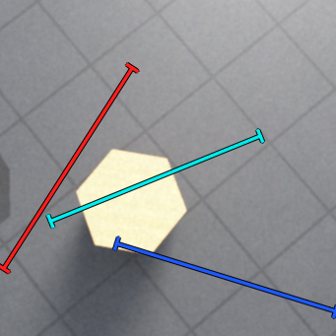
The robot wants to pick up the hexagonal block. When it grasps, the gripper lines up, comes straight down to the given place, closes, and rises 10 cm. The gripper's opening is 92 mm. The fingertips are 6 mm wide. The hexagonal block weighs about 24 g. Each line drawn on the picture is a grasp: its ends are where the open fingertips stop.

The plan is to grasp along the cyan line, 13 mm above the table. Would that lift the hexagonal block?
Yes.
